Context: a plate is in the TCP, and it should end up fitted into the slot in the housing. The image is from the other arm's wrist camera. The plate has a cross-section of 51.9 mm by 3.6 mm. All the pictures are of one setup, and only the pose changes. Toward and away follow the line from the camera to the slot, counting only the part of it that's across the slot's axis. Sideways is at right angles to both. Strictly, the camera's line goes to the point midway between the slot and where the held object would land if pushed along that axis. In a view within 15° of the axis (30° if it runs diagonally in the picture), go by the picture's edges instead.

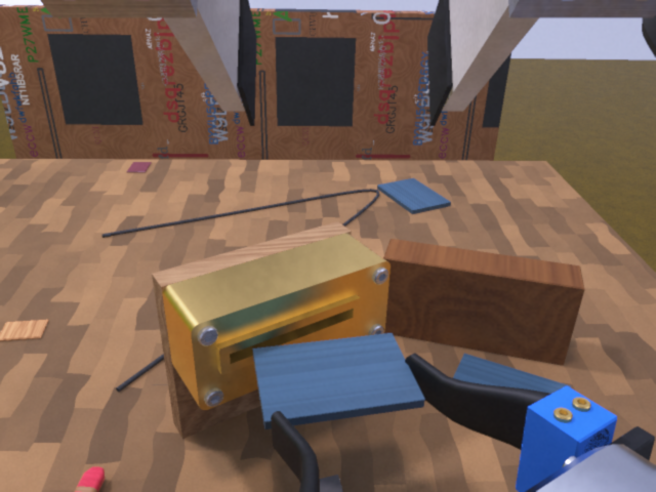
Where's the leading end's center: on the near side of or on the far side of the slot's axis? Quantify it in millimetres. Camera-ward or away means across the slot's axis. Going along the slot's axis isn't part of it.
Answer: far side, 4.5 mm

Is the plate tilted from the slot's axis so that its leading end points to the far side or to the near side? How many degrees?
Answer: far side, 12°
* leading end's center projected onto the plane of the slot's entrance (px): (310, 330)

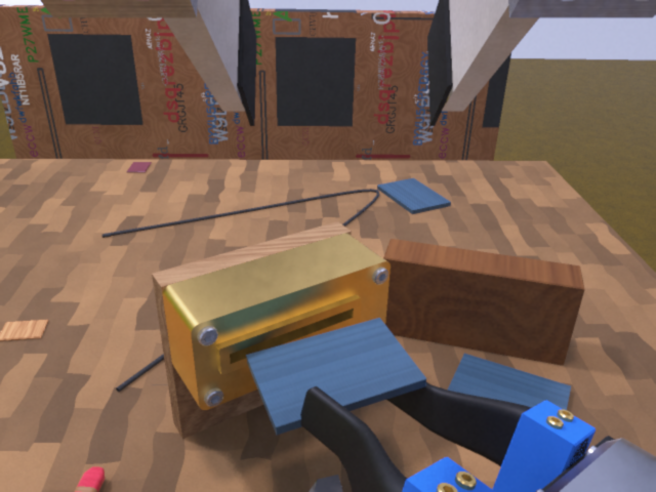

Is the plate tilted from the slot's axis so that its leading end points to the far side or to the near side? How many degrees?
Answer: far side, 6°
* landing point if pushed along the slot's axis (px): (304, 328)
